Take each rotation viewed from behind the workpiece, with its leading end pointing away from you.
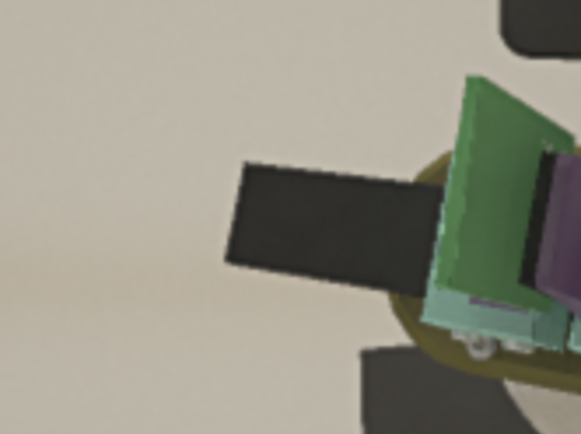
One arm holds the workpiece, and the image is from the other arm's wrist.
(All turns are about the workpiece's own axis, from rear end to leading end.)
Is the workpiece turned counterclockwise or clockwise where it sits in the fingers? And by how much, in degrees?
clockwise, 1°
